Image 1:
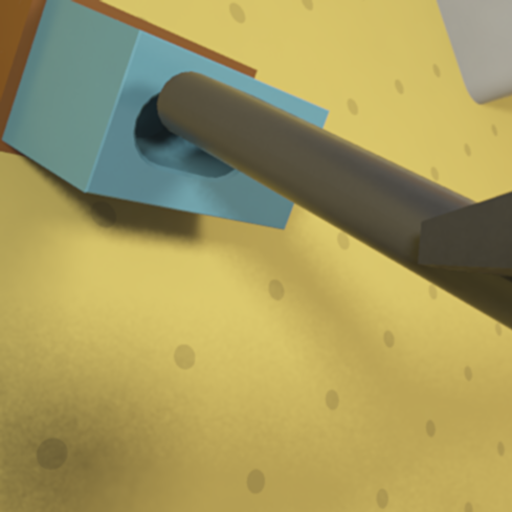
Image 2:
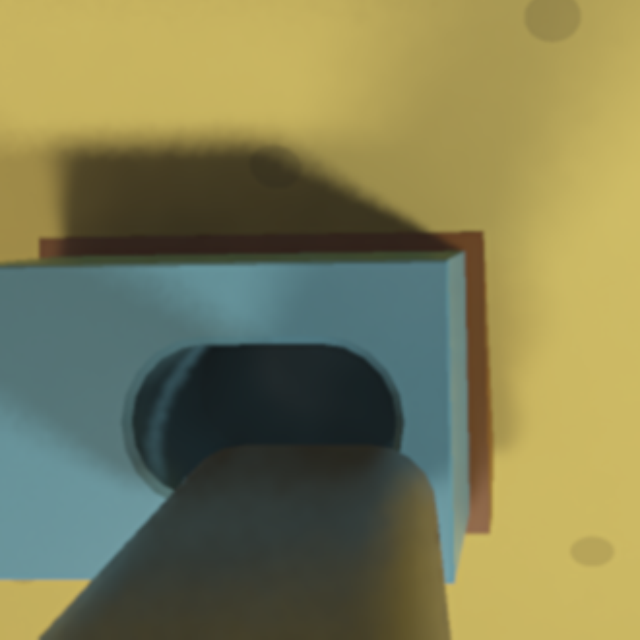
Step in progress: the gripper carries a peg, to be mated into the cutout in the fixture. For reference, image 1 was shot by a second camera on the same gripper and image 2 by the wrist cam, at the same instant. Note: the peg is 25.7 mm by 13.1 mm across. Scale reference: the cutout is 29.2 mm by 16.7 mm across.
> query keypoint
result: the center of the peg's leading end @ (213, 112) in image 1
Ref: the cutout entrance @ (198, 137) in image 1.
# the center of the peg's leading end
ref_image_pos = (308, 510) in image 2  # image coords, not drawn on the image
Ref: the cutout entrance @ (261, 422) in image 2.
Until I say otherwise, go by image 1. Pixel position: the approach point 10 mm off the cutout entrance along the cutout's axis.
(227, 152)

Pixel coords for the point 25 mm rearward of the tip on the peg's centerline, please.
(284, 150)

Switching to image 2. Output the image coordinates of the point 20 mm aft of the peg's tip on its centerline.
(291, 558)

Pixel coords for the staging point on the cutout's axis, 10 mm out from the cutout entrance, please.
(241, 437)

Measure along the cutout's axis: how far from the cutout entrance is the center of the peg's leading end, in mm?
10.2 mm

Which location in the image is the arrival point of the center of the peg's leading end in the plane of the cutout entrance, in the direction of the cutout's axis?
(324, 489)

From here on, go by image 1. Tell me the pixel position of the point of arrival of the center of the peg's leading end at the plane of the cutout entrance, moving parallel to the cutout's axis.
(183, 98)

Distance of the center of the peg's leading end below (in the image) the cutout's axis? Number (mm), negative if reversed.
-6.2

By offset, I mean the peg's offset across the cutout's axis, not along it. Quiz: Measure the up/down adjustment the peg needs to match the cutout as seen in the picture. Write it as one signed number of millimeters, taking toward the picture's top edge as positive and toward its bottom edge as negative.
-6.2 mm

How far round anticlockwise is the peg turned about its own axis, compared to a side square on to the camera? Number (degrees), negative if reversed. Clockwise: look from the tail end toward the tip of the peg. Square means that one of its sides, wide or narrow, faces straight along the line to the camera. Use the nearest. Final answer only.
6.5

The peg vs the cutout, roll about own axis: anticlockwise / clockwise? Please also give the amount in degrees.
0.9 deg clockwise

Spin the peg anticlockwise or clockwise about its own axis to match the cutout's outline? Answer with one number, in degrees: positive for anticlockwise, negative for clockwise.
0.9

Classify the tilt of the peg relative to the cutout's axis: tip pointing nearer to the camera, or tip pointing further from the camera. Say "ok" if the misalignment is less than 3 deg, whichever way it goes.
Further

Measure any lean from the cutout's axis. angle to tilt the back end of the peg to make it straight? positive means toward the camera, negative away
-5.2°

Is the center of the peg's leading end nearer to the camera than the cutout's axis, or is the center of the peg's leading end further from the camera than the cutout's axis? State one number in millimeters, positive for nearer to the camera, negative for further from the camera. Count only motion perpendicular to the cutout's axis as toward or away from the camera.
7.6
